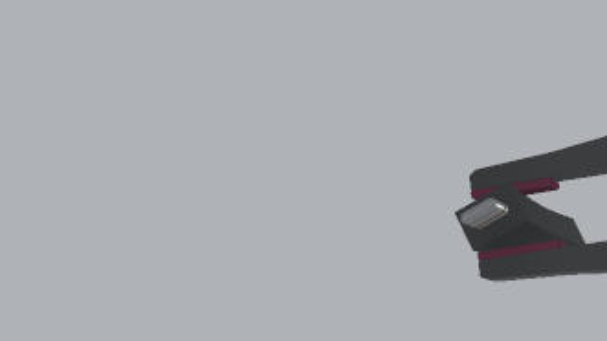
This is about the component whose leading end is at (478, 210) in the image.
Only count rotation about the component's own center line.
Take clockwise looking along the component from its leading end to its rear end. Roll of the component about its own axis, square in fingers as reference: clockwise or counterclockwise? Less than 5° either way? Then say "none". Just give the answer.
counterclockwise
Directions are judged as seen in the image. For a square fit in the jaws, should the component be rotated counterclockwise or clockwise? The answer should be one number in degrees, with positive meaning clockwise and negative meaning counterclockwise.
20
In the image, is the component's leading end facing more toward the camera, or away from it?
toward
